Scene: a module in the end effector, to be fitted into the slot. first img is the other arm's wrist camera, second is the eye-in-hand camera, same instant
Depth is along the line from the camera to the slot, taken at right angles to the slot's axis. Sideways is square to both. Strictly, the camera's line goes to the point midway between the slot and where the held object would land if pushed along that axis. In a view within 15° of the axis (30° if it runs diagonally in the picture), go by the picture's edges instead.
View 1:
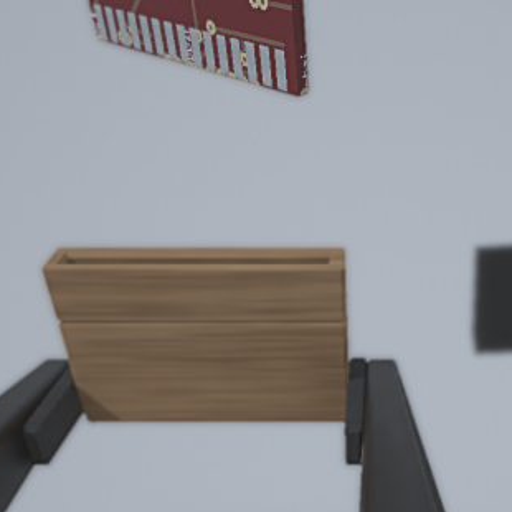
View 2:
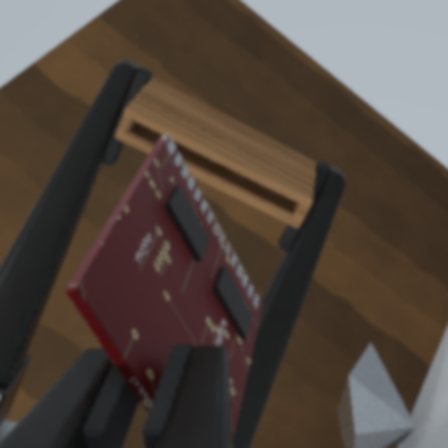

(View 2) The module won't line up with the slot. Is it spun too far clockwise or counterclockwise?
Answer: It's spun 39° too far clockwise.
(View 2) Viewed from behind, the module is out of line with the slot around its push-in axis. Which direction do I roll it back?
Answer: Counterclockwise
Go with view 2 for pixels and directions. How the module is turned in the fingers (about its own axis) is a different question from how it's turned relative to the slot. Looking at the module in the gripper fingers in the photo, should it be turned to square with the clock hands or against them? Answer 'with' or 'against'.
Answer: with
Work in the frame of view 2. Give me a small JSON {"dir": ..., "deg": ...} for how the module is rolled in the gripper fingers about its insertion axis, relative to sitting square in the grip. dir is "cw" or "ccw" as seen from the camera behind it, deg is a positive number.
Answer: {"dir": "ccw", "deg": 22}
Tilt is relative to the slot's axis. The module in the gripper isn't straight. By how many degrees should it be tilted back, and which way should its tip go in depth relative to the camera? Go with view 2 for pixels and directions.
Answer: 3°, tip away from the camera
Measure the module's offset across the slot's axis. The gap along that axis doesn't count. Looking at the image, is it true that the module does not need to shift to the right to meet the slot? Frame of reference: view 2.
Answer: Yes
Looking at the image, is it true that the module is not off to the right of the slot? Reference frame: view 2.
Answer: No
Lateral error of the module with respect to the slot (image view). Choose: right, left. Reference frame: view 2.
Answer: Right
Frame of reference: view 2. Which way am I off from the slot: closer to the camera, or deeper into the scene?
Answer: Deeper into the scene.
